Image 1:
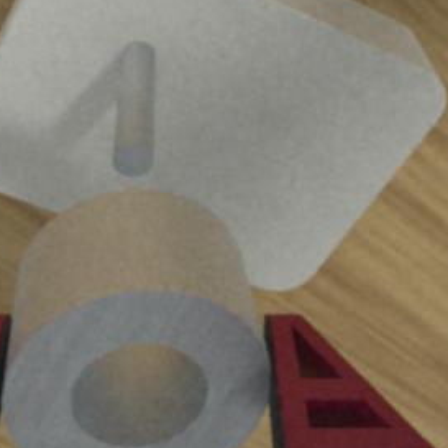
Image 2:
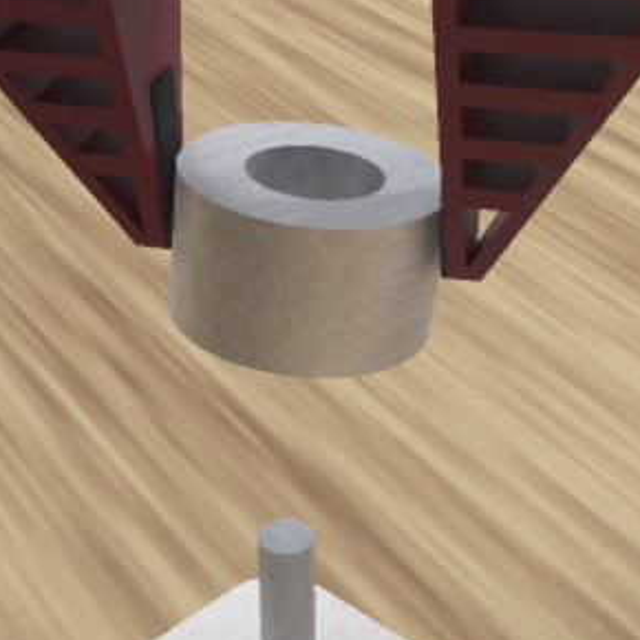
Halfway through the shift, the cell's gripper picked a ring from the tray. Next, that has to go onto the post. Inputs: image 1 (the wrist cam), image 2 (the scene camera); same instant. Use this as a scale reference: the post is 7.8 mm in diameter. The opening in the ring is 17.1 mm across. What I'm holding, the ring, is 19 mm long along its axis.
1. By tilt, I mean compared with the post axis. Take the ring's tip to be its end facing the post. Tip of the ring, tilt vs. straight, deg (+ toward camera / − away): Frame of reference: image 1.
-5.5°
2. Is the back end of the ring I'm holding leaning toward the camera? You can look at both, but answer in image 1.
Yes.
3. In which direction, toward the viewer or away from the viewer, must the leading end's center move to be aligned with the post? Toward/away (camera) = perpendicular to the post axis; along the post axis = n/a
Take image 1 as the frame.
Away
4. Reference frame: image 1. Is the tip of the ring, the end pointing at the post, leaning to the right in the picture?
No
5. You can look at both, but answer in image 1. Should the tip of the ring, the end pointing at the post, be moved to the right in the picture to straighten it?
Yes
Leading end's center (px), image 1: (132, 282)
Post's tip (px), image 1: (133, 161)
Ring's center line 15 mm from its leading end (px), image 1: (137, 368)
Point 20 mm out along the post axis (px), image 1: (128, 241)
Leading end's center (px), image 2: (300, 314)
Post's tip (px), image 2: (285, 535)
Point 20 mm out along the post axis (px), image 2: (282, 414)
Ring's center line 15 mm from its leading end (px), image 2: (311, 204)
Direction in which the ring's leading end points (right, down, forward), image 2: [-0.10, 0.85, 0.51]
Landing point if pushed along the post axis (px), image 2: (303, 516)
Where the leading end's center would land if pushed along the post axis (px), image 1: (138, 140)
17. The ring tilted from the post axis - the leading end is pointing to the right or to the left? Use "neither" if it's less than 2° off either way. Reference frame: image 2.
Left
